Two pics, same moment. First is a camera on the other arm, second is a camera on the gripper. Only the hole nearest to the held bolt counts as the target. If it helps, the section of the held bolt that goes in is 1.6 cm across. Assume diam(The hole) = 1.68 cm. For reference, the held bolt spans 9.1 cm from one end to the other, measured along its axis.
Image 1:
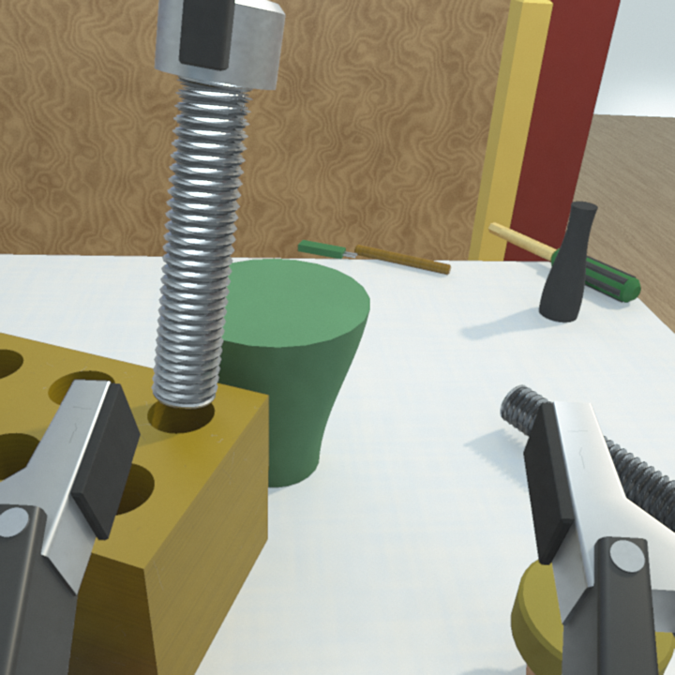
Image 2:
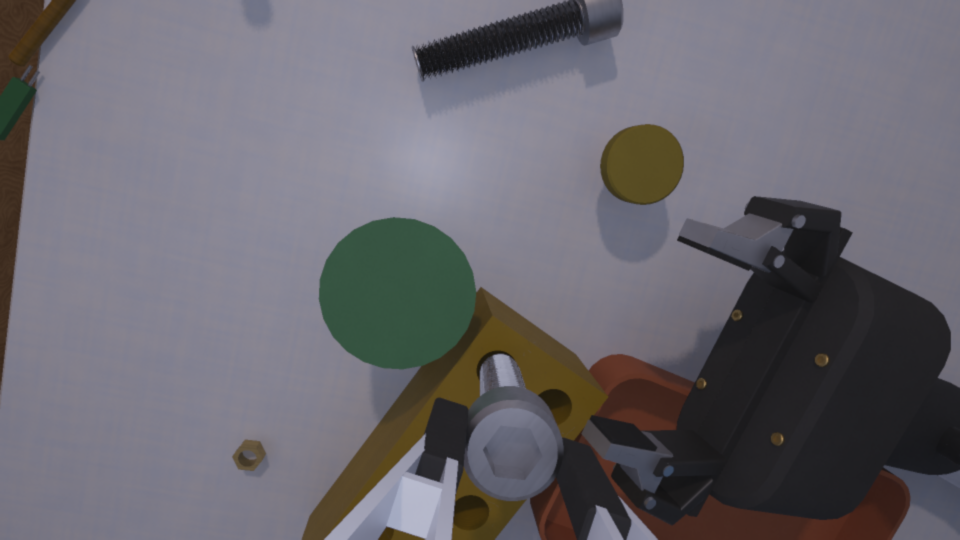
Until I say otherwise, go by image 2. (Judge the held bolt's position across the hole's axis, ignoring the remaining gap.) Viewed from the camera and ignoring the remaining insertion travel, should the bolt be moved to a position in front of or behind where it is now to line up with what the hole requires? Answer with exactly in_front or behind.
behind
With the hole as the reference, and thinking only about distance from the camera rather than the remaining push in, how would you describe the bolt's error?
Closer to the camera than the target
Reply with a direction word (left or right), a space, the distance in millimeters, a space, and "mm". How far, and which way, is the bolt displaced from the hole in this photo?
right 0.8 mm
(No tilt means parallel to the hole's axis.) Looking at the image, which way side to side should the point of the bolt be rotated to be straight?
Left
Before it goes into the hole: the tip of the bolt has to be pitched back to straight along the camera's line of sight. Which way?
Toward the lens
